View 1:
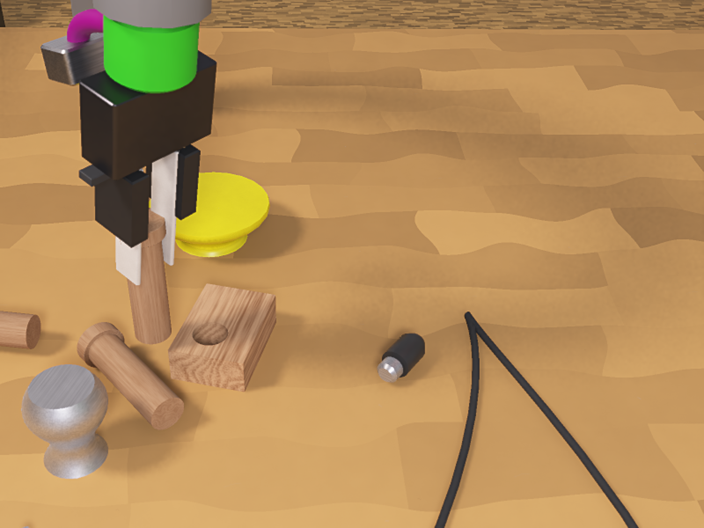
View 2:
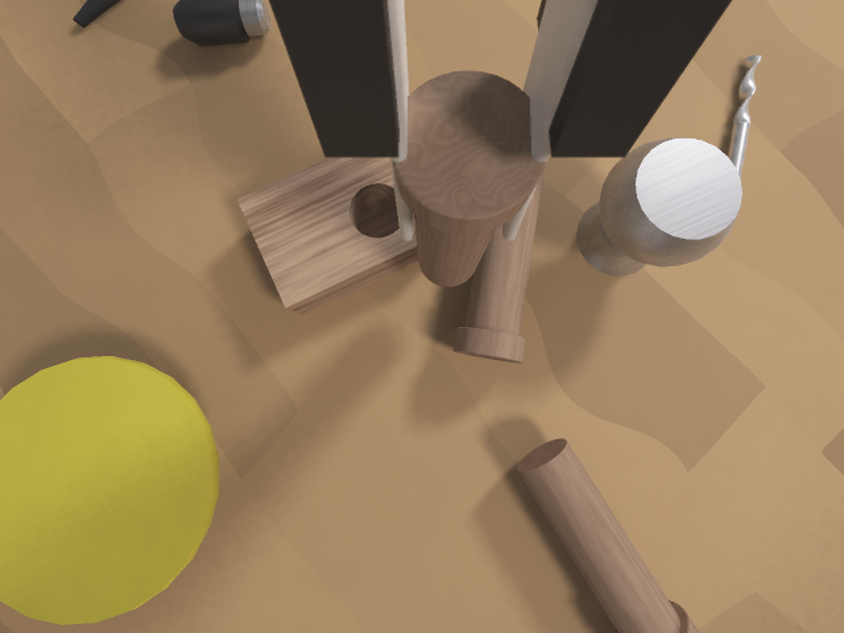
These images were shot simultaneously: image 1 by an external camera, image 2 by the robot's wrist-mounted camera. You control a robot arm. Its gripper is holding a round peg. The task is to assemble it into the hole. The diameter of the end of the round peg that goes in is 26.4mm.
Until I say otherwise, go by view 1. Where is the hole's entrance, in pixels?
(210, 333)
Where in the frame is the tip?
(153, 332)
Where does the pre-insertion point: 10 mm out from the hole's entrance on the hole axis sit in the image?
(209, 323)
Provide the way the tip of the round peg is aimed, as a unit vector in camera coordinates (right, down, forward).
[-0.03, 0.81, 0.59]
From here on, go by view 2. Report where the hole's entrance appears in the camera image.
(377, 210)
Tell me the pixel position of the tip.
(448, 257)
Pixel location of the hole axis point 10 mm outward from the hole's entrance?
(374, 202)
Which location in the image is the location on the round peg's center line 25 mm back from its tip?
(451, 241)
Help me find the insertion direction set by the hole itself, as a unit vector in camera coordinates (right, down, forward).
[0.00, 0.13, 0.99]
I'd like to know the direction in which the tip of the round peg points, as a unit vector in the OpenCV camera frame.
[0.00, 0.13, 0.99]
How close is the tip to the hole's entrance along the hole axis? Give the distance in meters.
0.0086 m
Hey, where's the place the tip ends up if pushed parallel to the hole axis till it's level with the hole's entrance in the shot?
(447, 262)
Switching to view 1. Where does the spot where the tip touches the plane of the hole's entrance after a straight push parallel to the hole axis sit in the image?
(154, 341)
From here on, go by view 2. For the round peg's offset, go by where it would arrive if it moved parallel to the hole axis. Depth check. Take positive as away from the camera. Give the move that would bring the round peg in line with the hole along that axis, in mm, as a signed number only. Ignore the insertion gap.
+28.8
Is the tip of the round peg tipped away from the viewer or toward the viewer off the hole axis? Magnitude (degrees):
0°
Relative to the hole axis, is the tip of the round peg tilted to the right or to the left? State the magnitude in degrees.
0°
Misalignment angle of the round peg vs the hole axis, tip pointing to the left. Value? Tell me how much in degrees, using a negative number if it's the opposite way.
0
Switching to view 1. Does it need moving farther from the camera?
Yes.
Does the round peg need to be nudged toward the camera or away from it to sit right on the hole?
Away from it
